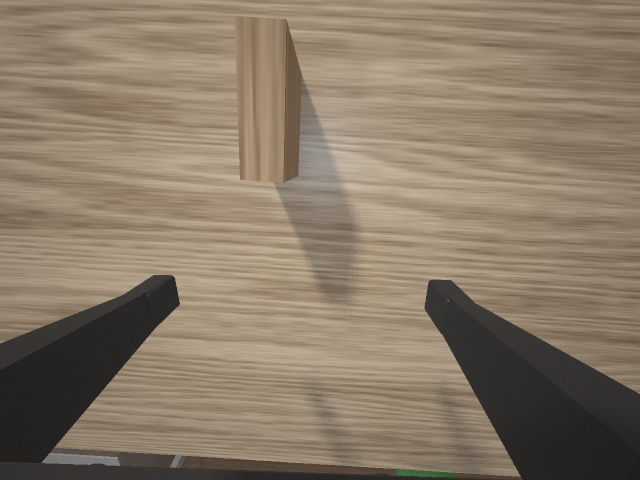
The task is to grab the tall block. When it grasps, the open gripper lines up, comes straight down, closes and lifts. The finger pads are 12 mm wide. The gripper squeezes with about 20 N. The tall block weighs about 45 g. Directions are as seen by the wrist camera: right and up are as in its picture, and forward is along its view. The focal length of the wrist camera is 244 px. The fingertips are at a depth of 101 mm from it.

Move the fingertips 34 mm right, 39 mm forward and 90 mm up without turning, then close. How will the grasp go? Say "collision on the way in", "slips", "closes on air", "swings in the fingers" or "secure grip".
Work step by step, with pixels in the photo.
Open fingertips: (276, 121) and (456, 122)
Their height above the table: 20 mm
Way in: a finger hits the tall block at (239, 123).
Answer: collision on the way in

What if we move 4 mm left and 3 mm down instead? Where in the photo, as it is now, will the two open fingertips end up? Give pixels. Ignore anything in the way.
(169, 296) and (416, 301)

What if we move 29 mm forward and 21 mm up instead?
(209, 240) and (402, 243)

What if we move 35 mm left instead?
(94, 290) and (340, 295)

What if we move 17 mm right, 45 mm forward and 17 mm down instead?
(249, 302) and (421, 306)
